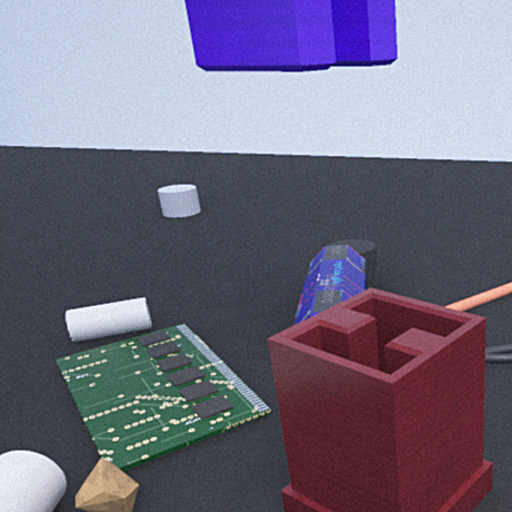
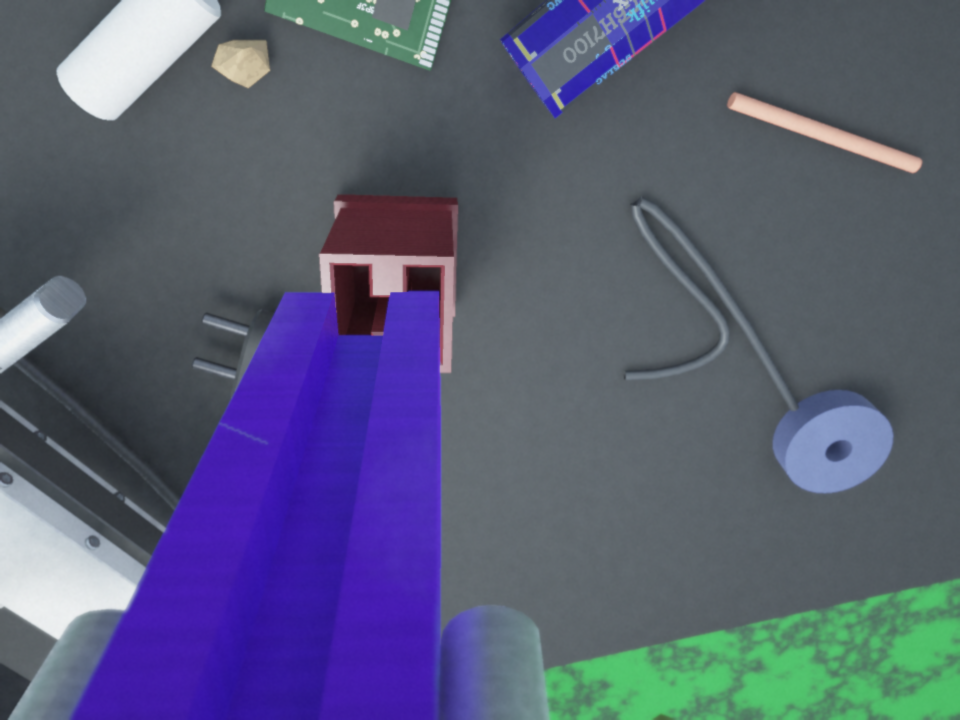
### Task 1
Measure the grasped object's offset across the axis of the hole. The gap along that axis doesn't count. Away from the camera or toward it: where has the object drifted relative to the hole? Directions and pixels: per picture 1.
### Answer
Away from it
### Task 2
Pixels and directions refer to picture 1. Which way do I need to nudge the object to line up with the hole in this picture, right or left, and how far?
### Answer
Right, 12.5 mm
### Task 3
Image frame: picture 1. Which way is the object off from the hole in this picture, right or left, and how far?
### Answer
Left, 12.5 mm
